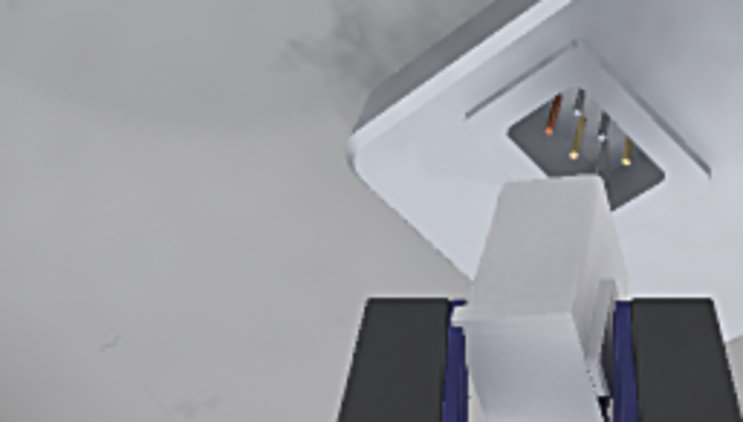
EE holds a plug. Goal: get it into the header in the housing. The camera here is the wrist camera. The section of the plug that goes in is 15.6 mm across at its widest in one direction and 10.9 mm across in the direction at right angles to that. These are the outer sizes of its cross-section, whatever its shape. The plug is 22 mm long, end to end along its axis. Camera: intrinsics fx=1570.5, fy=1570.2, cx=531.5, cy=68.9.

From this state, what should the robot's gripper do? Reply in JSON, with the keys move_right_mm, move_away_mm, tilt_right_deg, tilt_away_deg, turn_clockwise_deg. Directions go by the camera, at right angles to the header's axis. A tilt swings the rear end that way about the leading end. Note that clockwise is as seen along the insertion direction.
{"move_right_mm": 0.1, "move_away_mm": 0.1, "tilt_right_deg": 0, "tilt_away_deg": 0, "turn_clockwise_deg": -29}
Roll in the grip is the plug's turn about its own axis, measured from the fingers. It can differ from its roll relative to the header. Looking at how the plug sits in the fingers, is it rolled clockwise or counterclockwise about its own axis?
counterclockwise
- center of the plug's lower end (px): (566, 235)
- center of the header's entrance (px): (585, 154)
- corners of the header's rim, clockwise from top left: (501, 131), (575, 82), (669, 177), (595, 222)
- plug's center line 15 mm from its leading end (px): (544, 334)
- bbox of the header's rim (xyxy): [501, 82, 669, 222]
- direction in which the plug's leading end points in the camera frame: [0.16, -0.55, 0.82]
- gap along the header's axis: 14 mm
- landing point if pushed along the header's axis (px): (584, 153)
